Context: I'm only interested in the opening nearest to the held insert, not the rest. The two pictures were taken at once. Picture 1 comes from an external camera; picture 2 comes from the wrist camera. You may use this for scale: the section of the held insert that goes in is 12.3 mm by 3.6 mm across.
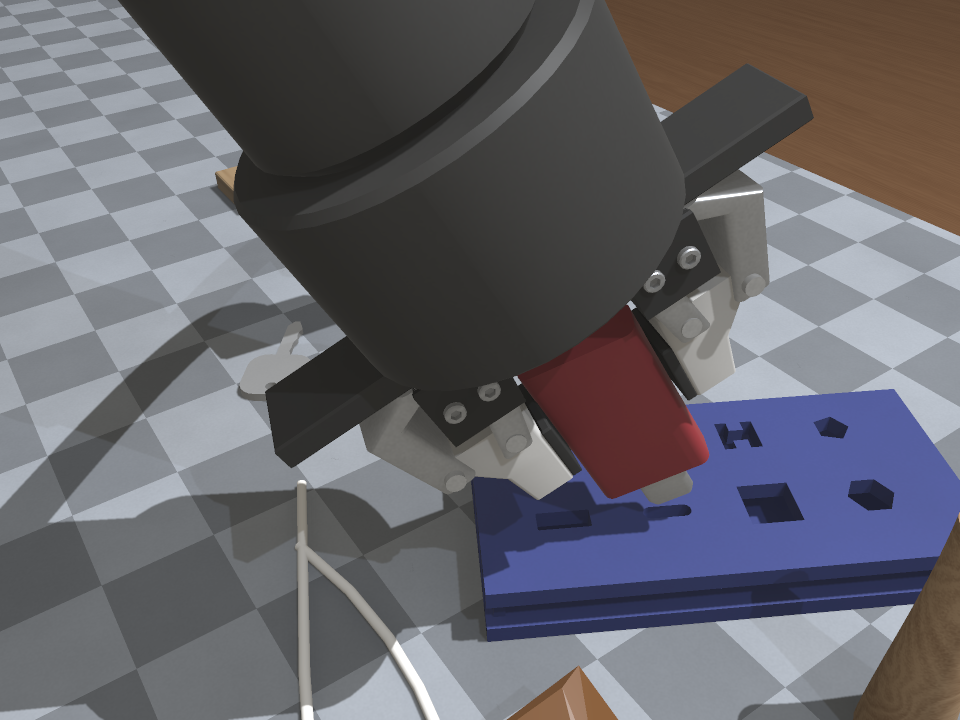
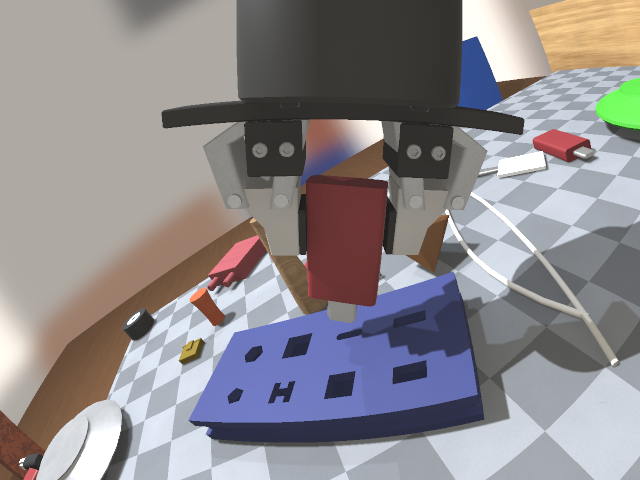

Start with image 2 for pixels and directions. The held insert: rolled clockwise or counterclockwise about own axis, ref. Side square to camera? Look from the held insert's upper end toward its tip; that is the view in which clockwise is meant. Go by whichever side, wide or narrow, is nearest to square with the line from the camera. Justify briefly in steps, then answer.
Across its tip, its midline runs from (329, 317) to (353, 321)
Square to the camera, that would run from (329, 318) to (353, 319)
So it's rolled about 10° clockwise
Final answer: Clockwise
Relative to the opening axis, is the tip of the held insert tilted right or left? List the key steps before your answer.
Tip at (341, 319)
50 mm back along its center line: (346, 209)
If it were straight, that would be at (280, 223)
The difference has a component of 61.4 px right
At about 2.8 px/mm, that's 61.4 / 2.8 = 21.9 mm
Its upper end leans asin(21.9 / 50) = 26° that way, so its tip points left
Final answer: Left
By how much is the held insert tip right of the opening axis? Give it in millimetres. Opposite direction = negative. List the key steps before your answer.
Tip at (341, 319), opening at (349, 334)
Gap along the axis ≈ 8.1 mm
Pushed straight in, it lands at (349, 331)
Its miss has a component of 1.8 px right
Scale that way ≈ 2.28 px/mm
Offset = 1.8 / 2.28 = 0.8 mm
Final answer: 0.8
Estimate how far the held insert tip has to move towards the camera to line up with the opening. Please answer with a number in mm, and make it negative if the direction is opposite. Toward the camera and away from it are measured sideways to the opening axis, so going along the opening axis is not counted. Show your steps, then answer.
Image 2: tip at (341, 319), opening at (349, 334)
Image 1: tip at (672, 494), opening at (667, 511)
Let g be the gap along the axis, d the offset away from image 2's camera, and s the offset to the right in image 2
s ≈ 0.8 mm
In image 2 it looks 7.4 mm out along the axis: 0.78 g + 0.63 d = 7.4
In image 1 it looks 4.5 mm out along the axis: 0.7 g - 0.46 d - 0.54 s = 4.5
Solving: g = 8.1 mm, d = 1.7 mm
Final answer: 1.7
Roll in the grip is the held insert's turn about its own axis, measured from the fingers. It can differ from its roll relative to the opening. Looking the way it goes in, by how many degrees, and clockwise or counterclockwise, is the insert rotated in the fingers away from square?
It's rotated 15° clockwise away from square.
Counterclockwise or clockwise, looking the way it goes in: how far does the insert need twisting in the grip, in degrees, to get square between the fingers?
counterclockwise, 15 degrees
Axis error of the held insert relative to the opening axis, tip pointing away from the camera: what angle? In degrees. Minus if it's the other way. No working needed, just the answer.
11
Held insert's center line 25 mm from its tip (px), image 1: (635, 437)
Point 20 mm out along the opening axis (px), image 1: (674, 455)
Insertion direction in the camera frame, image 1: [0.02, 0.80, 0.60]
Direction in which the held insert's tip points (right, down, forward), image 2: [0.00, 0.89, 0.45]
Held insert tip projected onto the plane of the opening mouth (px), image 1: (669, 516)
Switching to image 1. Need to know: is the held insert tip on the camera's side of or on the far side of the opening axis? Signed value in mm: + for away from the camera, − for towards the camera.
-1.7
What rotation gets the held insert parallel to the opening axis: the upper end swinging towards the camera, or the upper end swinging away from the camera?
Away
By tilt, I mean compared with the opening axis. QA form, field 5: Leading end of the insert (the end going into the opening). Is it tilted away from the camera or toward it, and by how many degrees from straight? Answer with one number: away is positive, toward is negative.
14°
